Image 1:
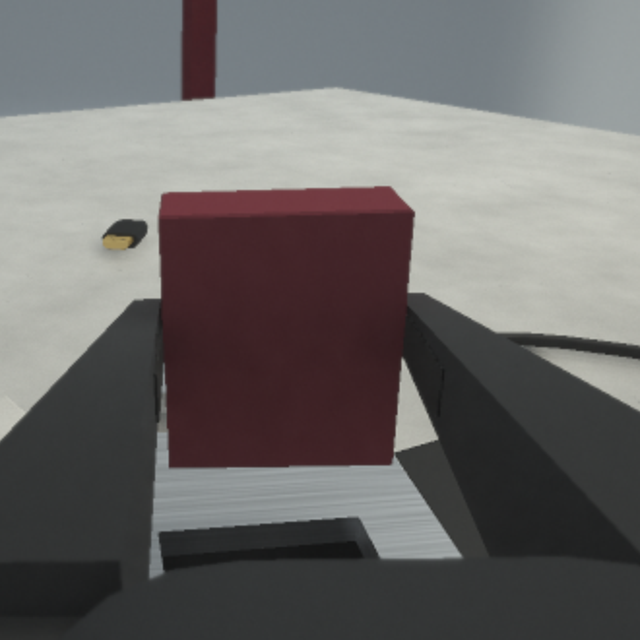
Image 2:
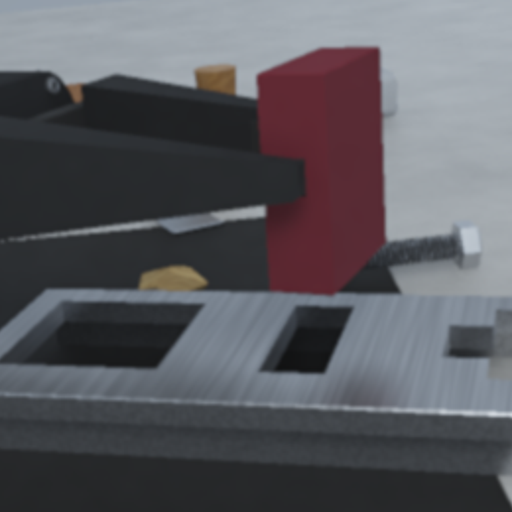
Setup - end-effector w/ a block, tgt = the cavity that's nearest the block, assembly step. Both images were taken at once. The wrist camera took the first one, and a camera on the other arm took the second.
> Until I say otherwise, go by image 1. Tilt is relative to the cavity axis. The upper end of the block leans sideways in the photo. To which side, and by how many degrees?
Left, 2°

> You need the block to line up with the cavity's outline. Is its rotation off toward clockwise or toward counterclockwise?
It's off toward clockwise.

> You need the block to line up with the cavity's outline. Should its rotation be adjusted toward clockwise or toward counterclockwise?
It should be adjusted toward counterclockwise.

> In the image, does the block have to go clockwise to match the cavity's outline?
No.

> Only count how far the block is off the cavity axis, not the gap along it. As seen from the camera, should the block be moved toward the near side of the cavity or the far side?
near

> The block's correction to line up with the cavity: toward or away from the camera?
Toward
